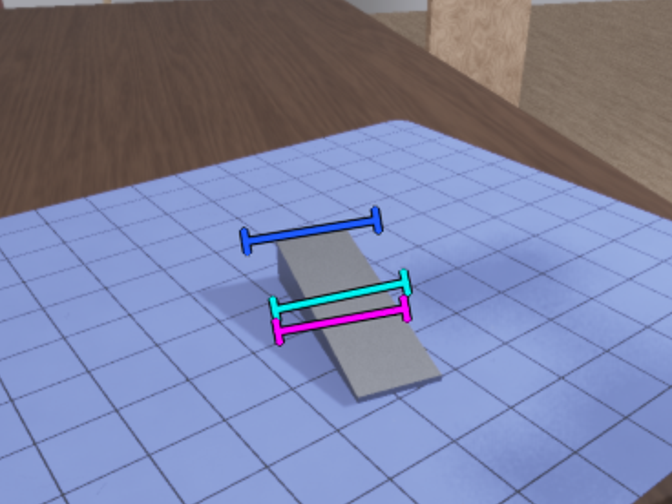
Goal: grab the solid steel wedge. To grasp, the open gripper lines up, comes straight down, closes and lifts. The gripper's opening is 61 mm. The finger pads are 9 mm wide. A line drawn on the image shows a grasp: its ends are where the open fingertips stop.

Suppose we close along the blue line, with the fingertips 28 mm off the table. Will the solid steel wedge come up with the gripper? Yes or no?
No
